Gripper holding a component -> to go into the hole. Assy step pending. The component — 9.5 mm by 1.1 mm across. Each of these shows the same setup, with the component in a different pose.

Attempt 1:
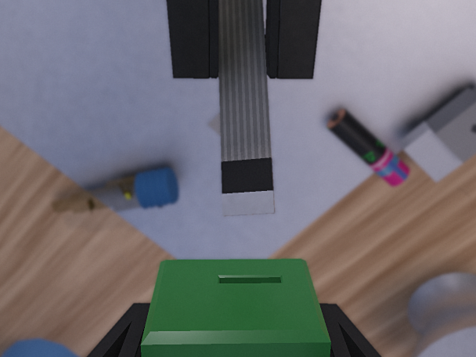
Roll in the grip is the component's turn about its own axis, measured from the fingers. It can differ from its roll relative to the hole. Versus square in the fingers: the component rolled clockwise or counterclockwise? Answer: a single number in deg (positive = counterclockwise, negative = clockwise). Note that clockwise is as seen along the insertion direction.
-16
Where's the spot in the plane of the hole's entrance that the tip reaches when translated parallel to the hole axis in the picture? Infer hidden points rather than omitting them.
(248, 250)
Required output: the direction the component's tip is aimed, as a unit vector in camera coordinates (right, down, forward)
[0.04, 0.97, -0.24]
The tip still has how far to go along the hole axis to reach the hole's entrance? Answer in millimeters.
7.4 mm

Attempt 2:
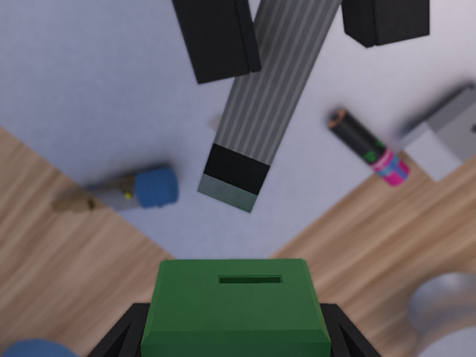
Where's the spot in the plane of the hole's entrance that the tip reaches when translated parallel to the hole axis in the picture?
(224, 268)
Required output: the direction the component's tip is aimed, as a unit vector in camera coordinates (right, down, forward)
[-0.29, 0.80, 0.53]
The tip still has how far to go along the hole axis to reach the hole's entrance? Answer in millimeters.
12.8 mm

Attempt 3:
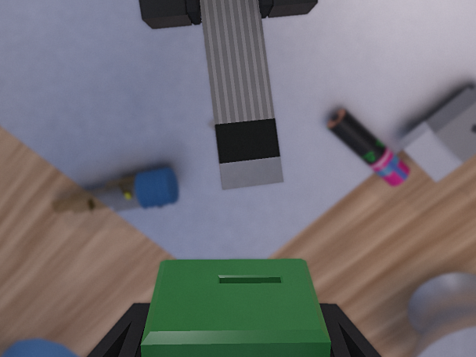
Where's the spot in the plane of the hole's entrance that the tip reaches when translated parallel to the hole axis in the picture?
(251, 284)
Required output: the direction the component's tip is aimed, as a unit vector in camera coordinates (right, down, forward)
[0.13, 0.99, -0.09]
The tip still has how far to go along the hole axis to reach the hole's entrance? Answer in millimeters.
17.3 mm

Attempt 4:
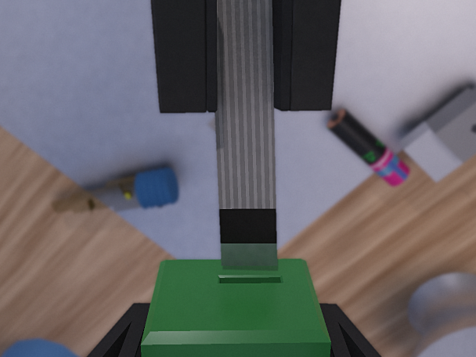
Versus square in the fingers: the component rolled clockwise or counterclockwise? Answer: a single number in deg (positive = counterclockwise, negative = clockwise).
-15
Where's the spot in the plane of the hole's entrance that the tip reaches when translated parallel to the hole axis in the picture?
(249, 271)
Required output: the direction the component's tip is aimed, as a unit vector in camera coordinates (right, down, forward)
[0.03, 0.98, 0.18]
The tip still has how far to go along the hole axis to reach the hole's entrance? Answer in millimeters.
1.5 mm

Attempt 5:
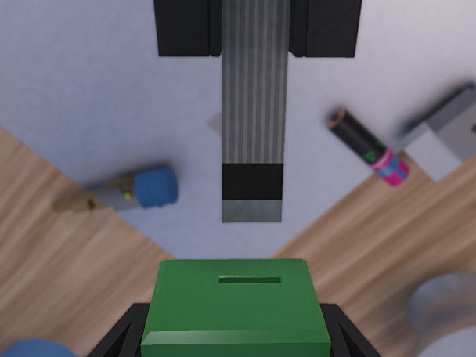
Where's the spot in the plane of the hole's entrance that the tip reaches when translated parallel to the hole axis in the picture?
(250, 279)
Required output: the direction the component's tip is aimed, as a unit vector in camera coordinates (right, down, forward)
[-0.01, 0.95, 0.30]
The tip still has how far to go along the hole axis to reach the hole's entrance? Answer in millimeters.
10.7 mm

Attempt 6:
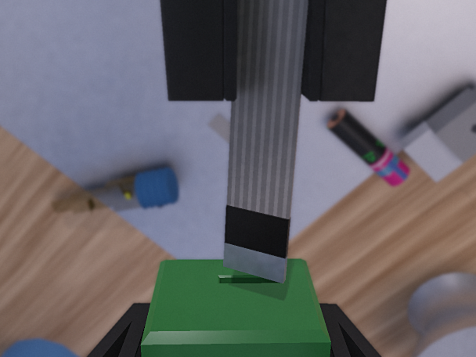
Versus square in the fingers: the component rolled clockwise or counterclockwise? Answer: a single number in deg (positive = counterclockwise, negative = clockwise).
-25
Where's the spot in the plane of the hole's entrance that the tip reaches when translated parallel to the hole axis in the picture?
(252, 307)
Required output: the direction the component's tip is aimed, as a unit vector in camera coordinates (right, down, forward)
[-0.05, 0.96, 0.28]
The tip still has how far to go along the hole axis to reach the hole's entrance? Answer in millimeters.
6.0 mm

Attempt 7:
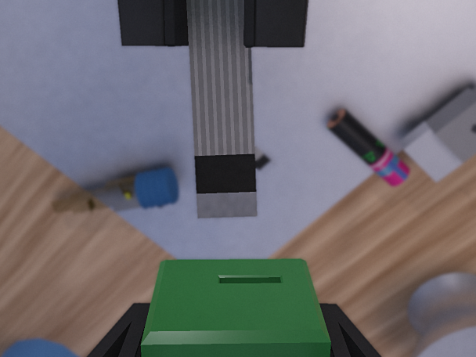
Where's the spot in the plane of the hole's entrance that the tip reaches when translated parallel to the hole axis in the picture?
(227, 278)
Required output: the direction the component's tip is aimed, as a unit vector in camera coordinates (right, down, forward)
[0.04, 0.99, 0.11]
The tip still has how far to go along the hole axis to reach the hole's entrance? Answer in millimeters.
11.4 mm
